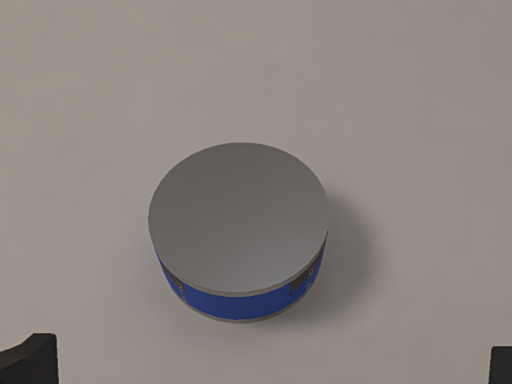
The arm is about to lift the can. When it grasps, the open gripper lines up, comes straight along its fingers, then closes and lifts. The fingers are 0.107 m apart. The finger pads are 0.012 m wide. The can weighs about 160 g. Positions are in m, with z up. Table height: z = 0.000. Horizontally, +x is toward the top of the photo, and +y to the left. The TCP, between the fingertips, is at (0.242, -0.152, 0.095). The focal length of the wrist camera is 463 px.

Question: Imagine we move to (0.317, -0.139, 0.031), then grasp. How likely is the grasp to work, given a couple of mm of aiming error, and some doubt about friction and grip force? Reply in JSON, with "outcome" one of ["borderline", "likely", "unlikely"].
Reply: {"outcome": "borderline"}

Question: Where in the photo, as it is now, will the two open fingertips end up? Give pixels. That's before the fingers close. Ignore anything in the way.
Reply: (120, 238) and (354, 243)

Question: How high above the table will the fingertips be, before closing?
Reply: 0.031 m

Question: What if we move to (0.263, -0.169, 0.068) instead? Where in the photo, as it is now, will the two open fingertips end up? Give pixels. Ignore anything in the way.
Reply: (156, 321) and (489, 331)

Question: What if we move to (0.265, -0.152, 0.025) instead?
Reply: (135, 357) and (403, 365)

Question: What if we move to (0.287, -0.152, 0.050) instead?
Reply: (129, 280) and (407, 287)

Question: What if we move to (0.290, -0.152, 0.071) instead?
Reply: (117, 245) and (420, 251)

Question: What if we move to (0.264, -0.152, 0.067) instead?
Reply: (105, 320) and (435, 329)
